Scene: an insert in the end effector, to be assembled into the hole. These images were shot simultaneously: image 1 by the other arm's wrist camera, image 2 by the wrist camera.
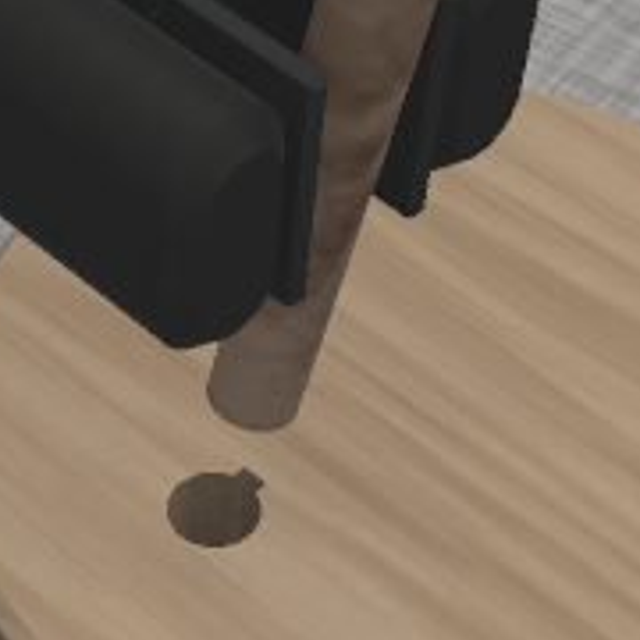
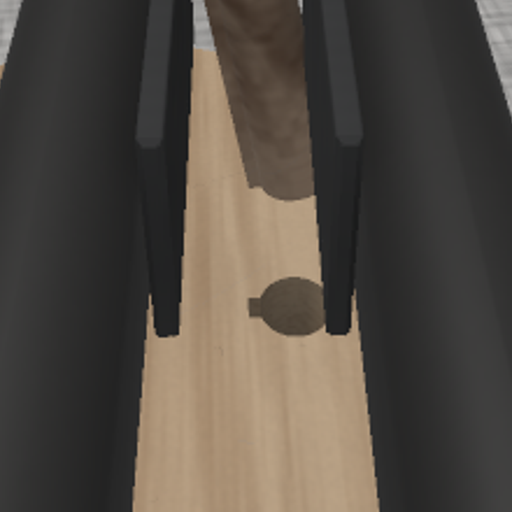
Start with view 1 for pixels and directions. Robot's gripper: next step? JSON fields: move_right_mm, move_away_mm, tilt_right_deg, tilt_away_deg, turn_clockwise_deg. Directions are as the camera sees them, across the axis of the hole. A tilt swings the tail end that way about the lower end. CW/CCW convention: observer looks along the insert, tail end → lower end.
{"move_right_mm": -2.4, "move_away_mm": 2.0, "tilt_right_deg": -9, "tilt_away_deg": -5, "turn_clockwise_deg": -2}
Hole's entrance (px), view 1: (213, 509)
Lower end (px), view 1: (252, 396)
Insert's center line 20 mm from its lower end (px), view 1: (317, 190)
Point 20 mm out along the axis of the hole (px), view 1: (224, 344)
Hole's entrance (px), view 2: (295, 306)
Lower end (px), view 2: (294, 176)
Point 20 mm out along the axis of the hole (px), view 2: (298, 174)
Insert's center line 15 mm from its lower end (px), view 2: (270, 56)
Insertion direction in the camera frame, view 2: [0.02, 0.81, 0.59]
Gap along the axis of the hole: 16.6 mm
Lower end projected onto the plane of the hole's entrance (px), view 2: (292, 282)
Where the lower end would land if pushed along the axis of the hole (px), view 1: (241, 530)
